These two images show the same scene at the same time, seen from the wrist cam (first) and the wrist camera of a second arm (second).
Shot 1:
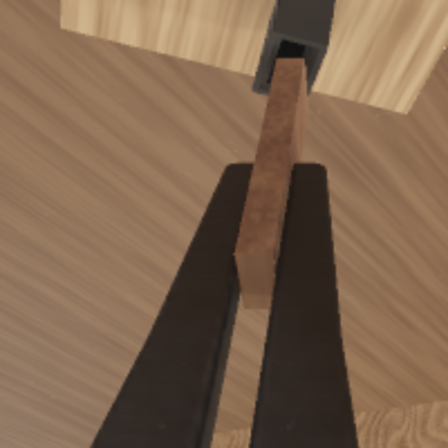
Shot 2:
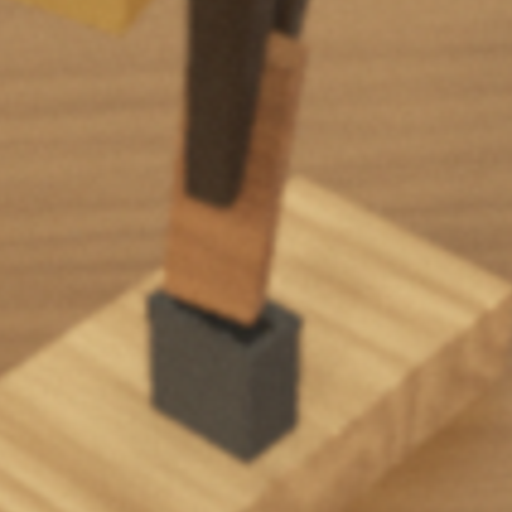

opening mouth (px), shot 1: [288, 69]
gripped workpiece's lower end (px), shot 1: [292, 83]
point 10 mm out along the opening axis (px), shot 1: [281, 104]
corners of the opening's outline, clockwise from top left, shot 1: [280, 43], [313, 51], [295, 94], [265, 87]
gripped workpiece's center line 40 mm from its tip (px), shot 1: [265, 241]
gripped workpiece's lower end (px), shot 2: [214, 294]
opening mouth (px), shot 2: [223, 306]
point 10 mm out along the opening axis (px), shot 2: [224, 256]
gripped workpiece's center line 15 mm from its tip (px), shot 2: [224, 221]
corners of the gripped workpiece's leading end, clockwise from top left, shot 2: [178, 265], [266, 298], [251, 323], [161, 289]
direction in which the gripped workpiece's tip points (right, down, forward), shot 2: [-0.10, 0.59, 0.80]
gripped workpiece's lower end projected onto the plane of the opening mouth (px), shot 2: [214, 310]
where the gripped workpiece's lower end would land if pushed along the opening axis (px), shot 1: [295, 72]
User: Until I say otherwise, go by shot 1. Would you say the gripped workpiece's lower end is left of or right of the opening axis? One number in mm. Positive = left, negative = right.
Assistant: -1.7
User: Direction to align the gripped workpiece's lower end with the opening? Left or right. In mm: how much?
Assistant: left, 1.7 mm
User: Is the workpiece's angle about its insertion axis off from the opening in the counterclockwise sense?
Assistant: Yes.
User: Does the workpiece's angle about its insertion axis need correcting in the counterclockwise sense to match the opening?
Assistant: No.
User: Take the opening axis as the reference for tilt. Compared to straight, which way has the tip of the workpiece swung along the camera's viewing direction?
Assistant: Away from the camera
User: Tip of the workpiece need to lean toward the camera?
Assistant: Yes
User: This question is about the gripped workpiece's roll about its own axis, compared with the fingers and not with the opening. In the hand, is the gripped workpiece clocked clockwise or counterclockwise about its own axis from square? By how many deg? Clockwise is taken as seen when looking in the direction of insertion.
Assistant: 0 deg
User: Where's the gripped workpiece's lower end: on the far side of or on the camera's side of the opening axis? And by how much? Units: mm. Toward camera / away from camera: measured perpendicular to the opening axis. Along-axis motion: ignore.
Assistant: far side, 0.7 mm
